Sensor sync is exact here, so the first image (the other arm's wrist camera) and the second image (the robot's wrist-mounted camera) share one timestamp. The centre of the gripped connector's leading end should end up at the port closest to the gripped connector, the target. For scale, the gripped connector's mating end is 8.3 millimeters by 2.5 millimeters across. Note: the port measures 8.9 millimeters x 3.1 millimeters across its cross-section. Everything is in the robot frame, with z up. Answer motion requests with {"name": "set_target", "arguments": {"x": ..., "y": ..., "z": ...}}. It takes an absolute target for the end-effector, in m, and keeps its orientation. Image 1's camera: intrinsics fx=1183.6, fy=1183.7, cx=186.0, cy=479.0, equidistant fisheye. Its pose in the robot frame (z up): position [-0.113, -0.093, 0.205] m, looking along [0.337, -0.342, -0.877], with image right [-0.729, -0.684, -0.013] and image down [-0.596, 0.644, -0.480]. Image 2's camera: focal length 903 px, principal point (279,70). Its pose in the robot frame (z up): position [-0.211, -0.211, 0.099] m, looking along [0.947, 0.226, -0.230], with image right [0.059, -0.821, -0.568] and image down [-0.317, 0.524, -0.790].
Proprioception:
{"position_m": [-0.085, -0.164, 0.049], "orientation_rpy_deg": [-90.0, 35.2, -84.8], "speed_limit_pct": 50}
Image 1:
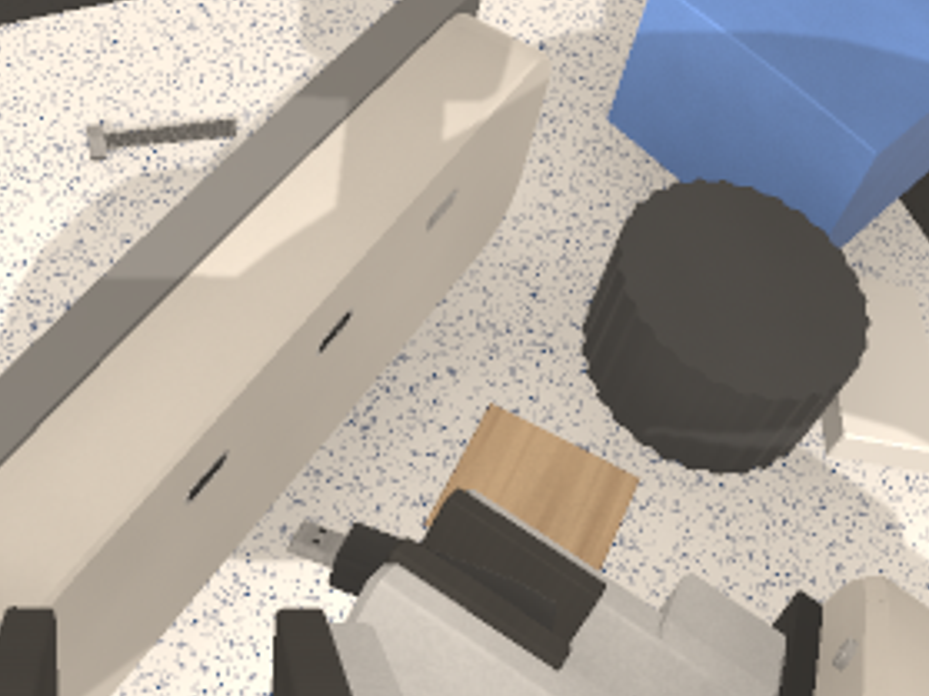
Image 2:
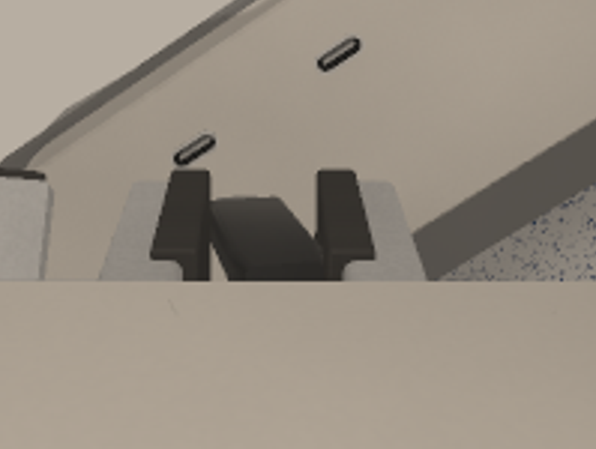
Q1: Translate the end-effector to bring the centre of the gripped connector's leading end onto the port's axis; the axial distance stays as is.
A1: {"name": "set_target", "arguments": {"x": -0.085, "y": -0.160, "z": 0.057}}
